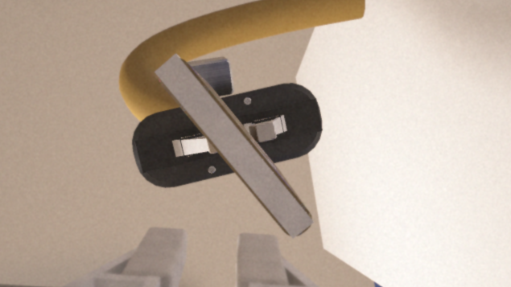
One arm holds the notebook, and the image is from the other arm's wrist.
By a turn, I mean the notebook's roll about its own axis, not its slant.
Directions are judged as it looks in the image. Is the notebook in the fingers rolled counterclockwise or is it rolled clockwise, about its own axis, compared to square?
Counterclockwise
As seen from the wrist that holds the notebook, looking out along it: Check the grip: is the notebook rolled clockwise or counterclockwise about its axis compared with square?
Clockwise
